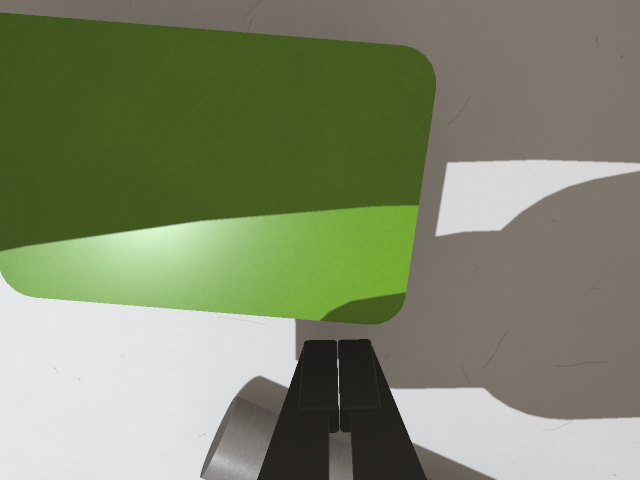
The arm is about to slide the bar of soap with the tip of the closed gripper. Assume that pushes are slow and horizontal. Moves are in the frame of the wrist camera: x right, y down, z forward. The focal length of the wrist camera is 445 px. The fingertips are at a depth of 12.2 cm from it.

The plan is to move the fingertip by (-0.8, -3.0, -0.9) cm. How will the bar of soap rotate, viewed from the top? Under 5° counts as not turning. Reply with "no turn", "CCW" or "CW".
CCW
